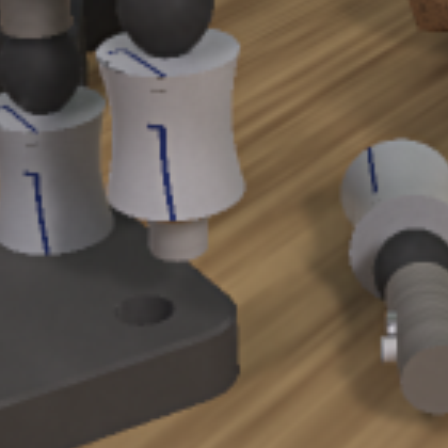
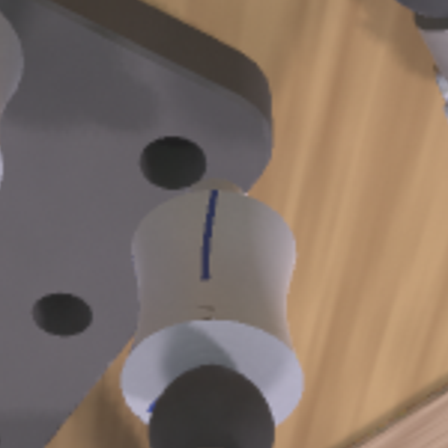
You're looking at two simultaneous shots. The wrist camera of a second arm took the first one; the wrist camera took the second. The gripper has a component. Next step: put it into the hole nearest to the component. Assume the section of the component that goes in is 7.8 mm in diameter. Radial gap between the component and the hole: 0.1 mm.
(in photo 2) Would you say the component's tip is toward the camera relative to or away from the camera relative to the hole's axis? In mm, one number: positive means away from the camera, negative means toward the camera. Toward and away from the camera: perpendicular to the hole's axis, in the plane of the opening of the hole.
-1.9
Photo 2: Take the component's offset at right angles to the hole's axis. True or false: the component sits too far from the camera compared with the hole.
False
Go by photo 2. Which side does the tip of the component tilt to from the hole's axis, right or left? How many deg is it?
0°
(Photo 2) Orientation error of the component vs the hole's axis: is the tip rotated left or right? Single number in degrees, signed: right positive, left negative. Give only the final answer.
0
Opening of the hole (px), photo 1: (144, 310)
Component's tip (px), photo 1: (179, 247)
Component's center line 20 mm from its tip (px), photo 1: (171, 108)
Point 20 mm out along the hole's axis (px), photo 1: (135, 175)
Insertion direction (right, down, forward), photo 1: [0.03, 0.92, 0.38]
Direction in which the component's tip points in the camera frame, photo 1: [0.03, 0.92, 0.39]
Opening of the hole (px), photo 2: (173, 163)
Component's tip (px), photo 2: (214, 204)
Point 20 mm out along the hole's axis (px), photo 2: (167, 276)
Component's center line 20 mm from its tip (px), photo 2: (212, 328)
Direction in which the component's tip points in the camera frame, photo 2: [0.01, -0.70, 0.72]
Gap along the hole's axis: 9.7 mm
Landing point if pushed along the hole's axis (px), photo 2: (215, 152)
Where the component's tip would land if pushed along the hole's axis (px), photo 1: (182, 312)
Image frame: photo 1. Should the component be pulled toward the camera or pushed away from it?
pushed
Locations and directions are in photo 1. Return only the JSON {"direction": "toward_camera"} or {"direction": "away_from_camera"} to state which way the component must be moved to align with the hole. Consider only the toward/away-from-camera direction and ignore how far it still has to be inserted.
{"direction": "away_from_camera"}
